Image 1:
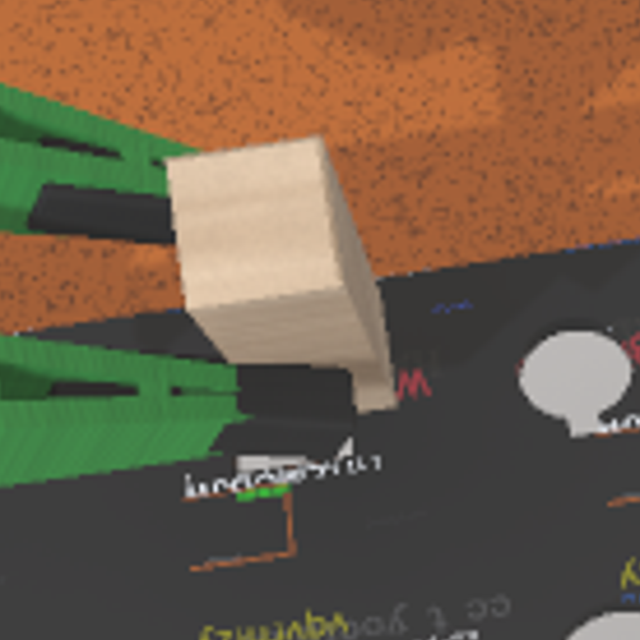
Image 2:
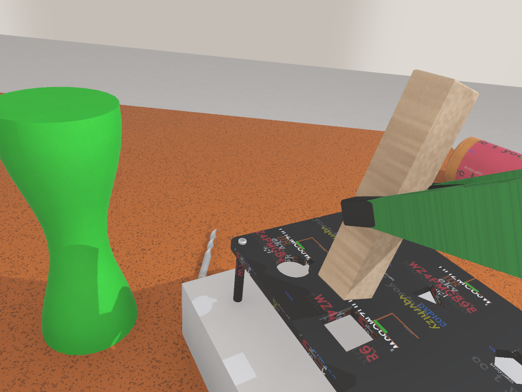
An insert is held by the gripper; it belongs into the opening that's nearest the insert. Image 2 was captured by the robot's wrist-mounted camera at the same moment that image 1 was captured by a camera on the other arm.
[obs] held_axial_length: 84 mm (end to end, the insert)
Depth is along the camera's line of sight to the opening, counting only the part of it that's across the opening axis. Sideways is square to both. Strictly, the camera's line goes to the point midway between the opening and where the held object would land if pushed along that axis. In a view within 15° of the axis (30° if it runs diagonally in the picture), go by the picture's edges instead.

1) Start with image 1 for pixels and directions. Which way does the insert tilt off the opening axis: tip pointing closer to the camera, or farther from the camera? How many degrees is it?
18 degrees farther

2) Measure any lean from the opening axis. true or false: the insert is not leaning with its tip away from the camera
false

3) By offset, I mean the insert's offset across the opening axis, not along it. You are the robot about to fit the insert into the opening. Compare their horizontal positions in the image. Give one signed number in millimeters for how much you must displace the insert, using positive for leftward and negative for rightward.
+7.9 mm

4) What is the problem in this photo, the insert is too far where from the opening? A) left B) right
B
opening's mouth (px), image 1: (288, 411)
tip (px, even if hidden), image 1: (330, 359)
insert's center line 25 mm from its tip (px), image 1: (312, 326)
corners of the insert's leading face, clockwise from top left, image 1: (269, 315), (376, 299), (392, 403), (284, 420)
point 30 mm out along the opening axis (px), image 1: (249, 311)
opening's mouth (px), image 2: (349, 327)
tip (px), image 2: (344, 287)
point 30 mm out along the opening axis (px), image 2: (366, 268)
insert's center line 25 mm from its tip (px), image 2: (371, 232)
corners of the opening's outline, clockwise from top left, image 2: (320, 319), (351, 307), (379, 336), (346, 351)
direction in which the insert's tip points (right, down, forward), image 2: [-0.34, 0.89, 0.30]
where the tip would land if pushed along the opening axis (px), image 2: (337, 313)
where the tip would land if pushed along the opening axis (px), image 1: (346, 405)

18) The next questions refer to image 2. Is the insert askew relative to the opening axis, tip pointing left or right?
left
